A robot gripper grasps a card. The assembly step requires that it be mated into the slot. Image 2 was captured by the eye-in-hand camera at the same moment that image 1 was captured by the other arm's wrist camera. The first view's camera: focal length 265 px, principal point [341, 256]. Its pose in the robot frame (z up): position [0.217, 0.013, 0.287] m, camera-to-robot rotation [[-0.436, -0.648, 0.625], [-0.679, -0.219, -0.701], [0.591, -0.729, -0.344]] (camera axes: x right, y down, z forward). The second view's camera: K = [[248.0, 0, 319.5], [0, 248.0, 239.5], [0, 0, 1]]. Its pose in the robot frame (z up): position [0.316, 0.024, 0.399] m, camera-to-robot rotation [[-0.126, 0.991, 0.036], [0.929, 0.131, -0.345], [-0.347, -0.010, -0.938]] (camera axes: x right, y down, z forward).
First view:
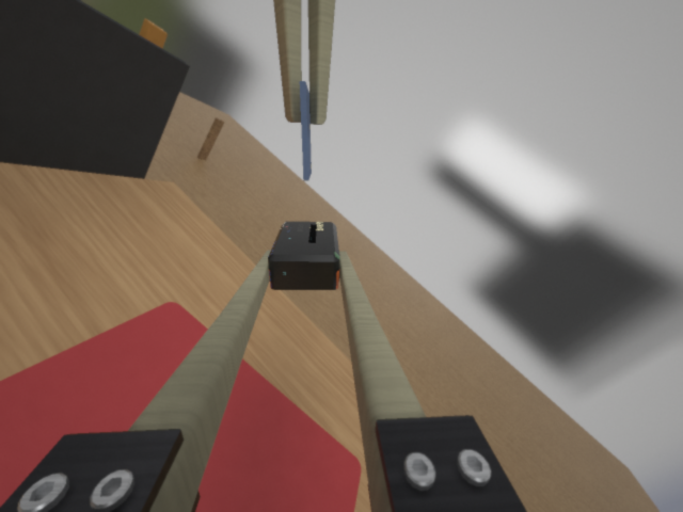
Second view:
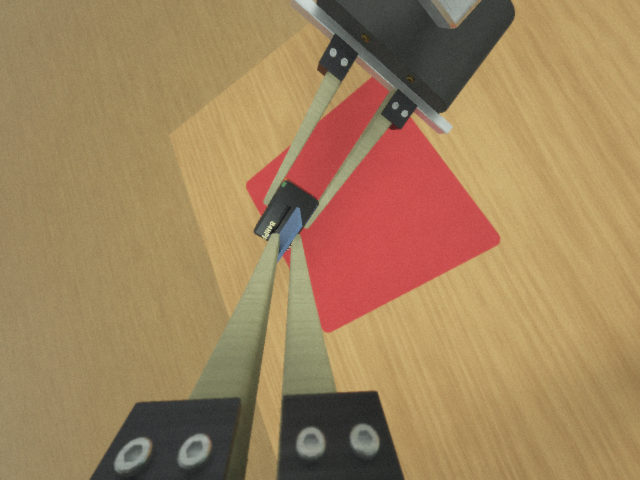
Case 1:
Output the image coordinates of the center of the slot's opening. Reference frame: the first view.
[313, 232]

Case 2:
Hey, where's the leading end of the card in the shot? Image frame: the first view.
[307, 176]

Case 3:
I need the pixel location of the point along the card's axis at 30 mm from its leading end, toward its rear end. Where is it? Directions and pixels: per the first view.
[305, 93]

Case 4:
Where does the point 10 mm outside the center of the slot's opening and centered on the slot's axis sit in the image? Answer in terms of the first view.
[312, 213]

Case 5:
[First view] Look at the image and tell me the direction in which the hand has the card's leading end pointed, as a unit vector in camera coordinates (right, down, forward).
[-0.02, 0.91, 0.40]

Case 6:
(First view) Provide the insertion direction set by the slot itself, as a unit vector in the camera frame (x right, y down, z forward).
[-0.04, 0.90, 0.44]

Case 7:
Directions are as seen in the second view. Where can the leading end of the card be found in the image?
[287, 223]

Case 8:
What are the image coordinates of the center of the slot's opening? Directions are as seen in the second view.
[279, 220]

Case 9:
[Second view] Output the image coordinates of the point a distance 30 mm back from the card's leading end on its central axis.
[287, 243]

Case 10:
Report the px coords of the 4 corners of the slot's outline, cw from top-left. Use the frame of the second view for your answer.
[287, 204], [291, 207], [272, 235], [268, 233]

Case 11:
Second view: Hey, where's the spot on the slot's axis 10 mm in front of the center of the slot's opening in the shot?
[279, 224]

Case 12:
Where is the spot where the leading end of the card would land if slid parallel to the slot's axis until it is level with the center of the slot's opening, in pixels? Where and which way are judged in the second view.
[287, 212]

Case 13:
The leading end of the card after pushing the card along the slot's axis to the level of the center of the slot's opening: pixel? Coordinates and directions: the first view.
[308, 238]

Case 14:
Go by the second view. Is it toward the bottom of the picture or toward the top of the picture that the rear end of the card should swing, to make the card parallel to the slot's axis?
up

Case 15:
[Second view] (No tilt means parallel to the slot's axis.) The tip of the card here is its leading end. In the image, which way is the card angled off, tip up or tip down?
Tip up

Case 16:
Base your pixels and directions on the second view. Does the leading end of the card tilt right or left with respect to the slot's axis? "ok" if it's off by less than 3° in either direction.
ok

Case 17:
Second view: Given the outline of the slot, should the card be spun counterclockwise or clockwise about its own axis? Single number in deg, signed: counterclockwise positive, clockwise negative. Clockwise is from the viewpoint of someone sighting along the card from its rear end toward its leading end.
0

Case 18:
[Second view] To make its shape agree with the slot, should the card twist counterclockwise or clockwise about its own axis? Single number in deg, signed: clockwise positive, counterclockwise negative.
0

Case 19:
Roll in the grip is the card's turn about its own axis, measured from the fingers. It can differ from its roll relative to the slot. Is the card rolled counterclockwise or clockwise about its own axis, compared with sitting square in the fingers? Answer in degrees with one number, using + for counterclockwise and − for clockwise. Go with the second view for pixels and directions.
-32

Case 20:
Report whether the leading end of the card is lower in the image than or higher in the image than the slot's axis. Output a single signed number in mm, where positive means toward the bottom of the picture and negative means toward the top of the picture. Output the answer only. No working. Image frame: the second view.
-5.6

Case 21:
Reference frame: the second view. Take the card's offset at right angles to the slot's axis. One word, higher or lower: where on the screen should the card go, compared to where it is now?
lower
